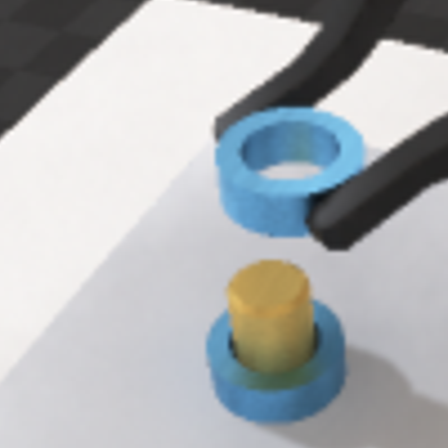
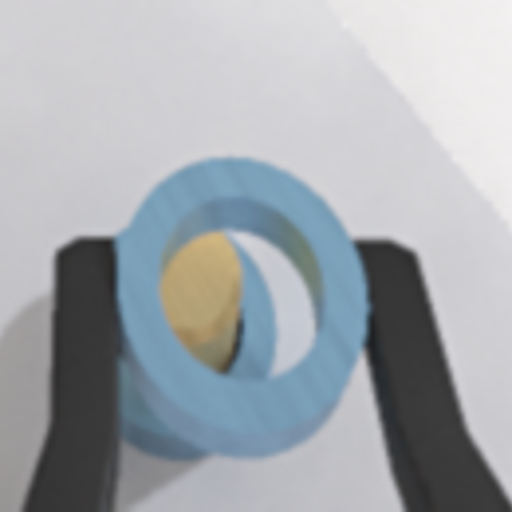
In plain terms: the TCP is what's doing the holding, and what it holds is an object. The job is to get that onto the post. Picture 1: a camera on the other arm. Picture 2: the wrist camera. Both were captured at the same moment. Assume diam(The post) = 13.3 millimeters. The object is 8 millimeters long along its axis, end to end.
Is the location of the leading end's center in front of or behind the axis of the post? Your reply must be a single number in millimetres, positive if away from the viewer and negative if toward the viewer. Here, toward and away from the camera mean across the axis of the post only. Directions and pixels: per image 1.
7.5

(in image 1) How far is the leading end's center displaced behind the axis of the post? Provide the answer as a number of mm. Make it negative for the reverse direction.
7.5

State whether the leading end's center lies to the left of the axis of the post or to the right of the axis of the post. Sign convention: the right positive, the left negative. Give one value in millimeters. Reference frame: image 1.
5.4

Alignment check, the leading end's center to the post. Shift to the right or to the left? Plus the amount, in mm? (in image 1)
5.4 mm left
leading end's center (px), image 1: (292, 192)
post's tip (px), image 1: (267, 283)
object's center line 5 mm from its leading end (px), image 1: (291, 166)
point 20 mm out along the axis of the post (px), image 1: (255, 183)
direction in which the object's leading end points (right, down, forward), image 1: [-0.01, 0.68, 0.73]
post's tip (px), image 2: (181, 271)
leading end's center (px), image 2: (235, 315)
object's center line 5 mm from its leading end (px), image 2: (238, 296)
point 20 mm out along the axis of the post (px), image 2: (190, 186)
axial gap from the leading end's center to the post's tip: 11.7 mm
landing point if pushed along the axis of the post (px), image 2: (226, 360)
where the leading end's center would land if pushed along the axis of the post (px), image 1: (298, 248)
